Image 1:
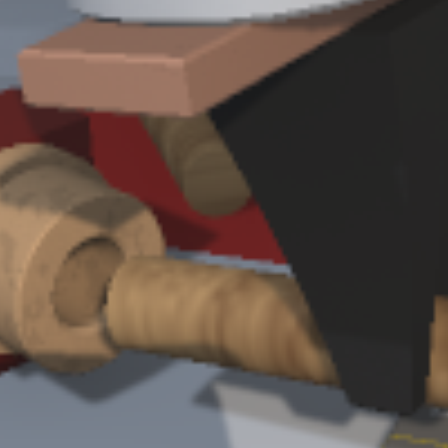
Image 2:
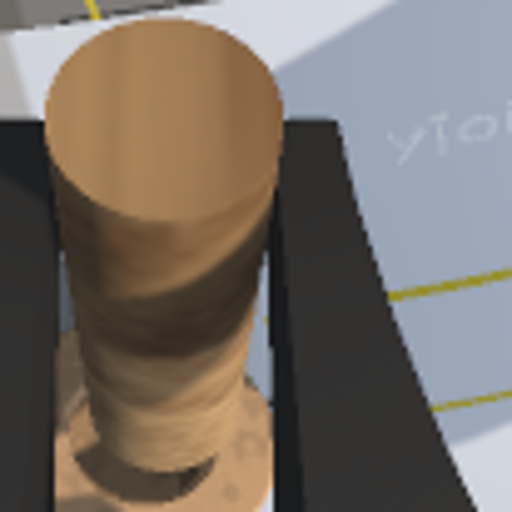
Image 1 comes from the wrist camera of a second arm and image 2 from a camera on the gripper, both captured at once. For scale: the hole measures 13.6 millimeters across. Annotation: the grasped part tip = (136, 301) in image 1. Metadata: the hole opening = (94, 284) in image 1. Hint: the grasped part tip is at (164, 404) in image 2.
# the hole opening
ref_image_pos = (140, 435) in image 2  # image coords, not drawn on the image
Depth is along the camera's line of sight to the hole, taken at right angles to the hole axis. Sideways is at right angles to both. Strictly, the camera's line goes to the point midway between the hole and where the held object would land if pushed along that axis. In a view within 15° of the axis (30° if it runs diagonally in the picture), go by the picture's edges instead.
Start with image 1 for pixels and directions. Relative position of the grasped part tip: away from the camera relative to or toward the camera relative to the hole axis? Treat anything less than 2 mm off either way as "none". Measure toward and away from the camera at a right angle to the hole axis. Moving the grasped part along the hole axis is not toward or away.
none
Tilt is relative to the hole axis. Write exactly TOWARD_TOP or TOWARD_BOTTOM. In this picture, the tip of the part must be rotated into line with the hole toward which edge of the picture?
TOWARD_TOP
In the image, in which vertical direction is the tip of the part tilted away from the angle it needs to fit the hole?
Down
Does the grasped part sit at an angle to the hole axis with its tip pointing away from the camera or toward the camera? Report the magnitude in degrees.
toward, 5.3°
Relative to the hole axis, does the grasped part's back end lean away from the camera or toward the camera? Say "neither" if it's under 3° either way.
away
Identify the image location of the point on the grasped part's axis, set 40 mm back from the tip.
(384, 342)
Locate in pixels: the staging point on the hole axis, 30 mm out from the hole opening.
(235, 358)
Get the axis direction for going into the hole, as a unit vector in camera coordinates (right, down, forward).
[-0.65, -0.18, 0.73]
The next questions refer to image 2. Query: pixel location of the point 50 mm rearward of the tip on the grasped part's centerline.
(164, 161)
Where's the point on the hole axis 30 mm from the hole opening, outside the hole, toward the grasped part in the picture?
(223, 297)
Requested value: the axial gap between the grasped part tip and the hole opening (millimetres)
9.6 mm
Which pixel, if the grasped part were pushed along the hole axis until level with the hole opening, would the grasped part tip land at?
(140, 441)
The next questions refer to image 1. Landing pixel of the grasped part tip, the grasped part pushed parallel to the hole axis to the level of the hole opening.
(94, 279)
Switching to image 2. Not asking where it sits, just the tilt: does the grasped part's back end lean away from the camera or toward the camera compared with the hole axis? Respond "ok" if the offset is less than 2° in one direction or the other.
toward
